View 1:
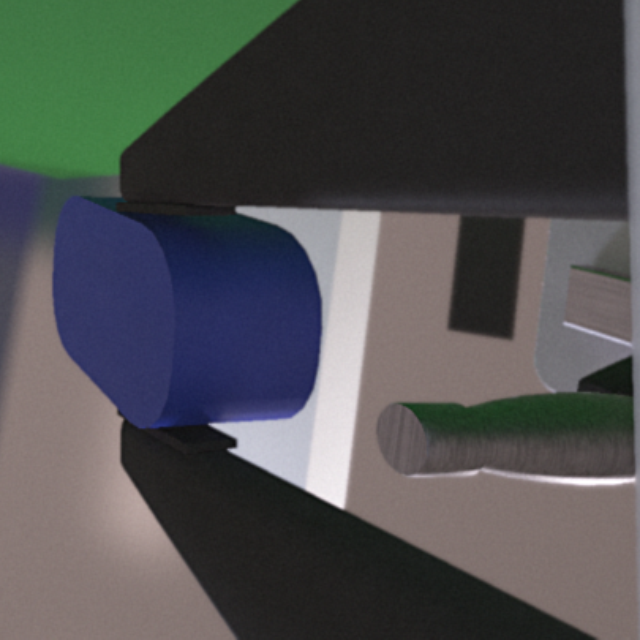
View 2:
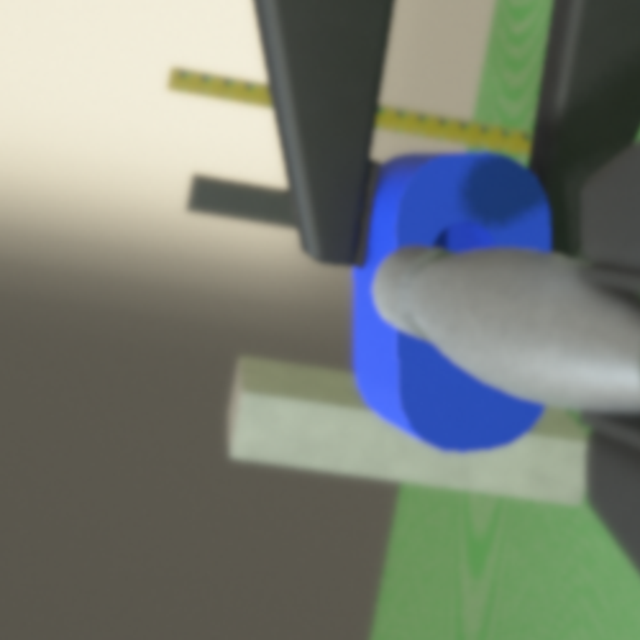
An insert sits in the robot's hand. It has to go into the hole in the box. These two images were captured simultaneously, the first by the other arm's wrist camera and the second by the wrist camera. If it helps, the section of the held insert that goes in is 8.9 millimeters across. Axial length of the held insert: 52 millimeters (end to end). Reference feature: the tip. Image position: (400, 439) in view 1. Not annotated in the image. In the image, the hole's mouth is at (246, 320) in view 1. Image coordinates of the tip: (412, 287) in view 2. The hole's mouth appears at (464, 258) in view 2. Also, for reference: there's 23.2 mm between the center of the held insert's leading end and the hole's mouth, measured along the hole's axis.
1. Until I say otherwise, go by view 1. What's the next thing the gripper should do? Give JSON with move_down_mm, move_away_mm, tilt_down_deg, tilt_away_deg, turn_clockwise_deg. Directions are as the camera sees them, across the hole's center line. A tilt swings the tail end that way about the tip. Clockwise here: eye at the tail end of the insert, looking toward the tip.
{"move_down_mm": -14.5, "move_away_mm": -6.7, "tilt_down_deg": -3, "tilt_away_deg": -1, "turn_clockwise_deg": 0}
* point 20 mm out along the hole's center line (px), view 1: (394, 316)
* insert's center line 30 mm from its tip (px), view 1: (590, 437)
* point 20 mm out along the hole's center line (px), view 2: (537, 273)
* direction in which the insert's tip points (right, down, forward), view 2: [-0.30, 0.05, 0.95]
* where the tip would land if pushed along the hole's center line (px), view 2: (342, 268)
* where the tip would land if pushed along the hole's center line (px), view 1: (233, 450)
